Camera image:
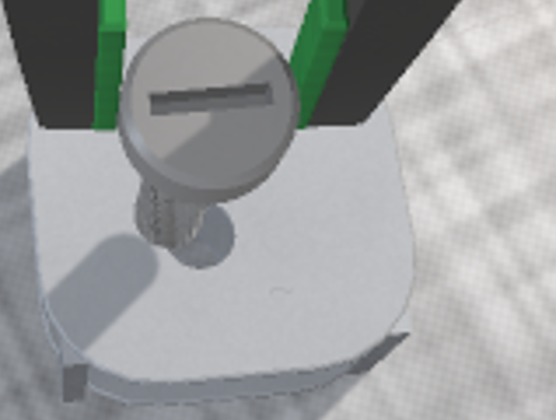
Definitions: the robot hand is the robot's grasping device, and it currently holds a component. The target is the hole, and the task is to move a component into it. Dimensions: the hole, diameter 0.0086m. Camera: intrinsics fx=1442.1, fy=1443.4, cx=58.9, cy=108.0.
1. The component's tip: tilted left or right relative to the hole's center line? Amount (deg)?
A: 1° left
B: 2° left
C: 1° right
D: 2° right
B
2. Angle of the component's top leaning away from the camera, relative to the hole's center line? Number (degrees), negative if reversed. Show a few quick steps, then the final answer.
If it were straight, the component would be seen about 17° from end-on
It's seen about 13° from end-on
Its top leans 17 - 13 = 4° toward the camera, so its tip points away from the camera
So: -4
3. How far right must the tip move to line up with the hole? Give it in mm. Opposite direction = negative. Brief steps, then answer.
Tip at [167, 215], hole at [199, 233]
Gap along the axis ≈ 6.8 mm
Pushed straight in, it lands at [163, 231]
Its miss has a component of 35.3 px left
Scale that way ≈ 8.38 px/mm
Offset = 35.3 / 8.38 = 4.2 mm
So: 4.2
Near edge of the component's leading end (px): [157, 246]
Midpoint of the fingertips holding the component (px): [198, 109]
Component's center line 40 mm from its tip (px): [202, 122]
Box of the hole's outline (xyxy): [163, 199, 235, 268]
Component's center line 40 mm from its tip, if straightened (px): [198, 90]
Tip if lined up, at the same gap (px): [204, 218]
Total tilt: 4°
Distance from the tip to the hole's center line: 4.3 mm
